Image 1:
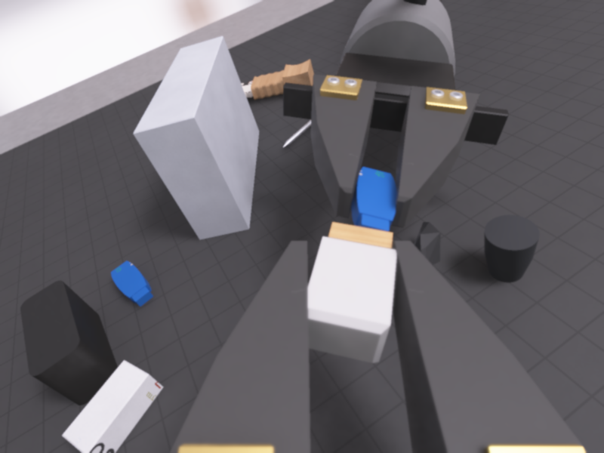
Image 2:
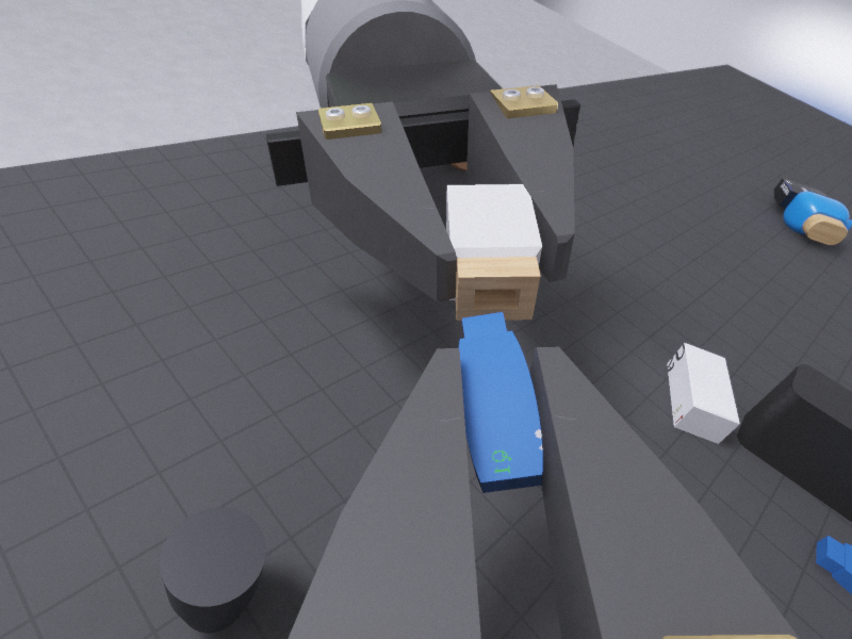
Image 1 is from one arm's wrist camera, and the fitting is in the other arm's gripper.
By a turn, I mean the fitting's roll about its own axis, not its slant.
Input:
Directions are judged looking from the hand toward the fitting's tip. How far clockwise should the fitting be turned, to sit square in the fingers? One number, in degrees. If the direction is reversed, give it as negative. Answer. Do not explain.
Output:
+8

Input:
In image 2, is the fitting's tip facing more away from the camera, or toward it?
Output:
away

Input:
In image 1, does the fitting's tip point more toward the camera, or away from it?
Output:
toward
